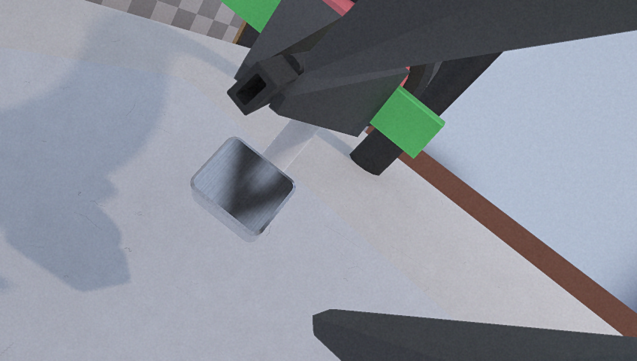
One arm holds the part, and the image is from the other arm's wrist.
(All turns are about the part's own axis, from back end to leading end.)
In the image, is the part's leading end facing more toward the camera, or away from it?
toward
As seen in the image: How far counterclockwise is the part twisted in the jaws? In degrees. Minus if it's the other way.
-13.6
